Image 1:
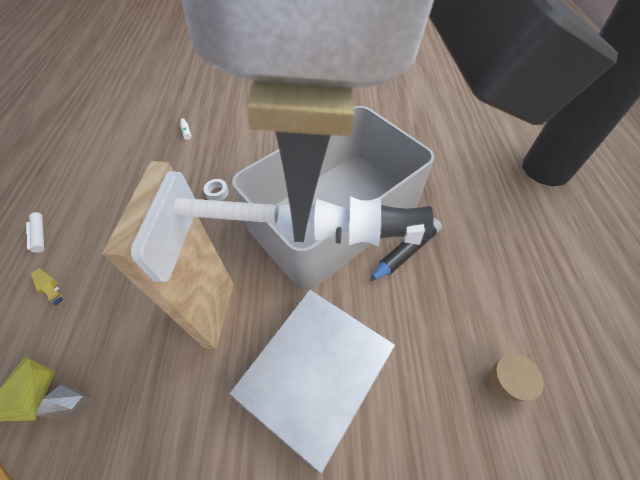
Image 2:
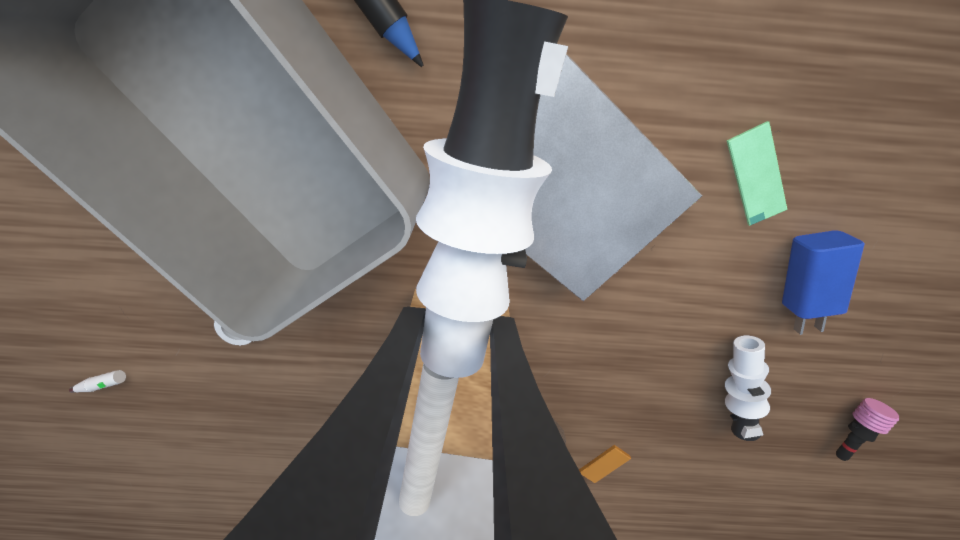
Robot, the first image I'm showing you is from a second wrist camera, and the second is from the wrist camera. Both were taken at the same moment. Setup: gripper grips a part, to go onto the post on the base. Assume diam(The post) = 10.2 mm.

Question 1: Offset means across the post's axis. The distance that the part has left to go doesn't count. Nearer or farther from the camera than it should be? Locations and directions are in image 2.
farther
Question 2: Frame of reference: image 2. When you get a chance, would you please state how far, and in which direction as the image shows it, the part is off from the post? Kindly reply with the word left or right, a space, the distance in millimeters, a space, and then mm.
right 2 mm
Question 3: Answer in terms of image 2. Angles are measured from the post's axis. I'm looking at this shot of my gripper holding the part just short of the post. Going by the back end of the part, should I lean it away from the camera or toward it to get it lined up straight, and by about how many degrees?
Away from the camera, 2°
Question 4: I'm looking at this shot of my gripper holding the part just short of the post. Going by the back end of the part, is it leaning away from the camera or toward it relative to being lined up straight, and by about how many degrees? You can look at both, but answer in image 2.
Toward the camera, 2°
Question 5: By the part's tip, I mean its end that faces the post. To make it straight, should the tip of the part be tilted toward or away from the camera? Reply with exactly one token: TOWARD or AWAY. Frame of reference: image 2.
TOWARD
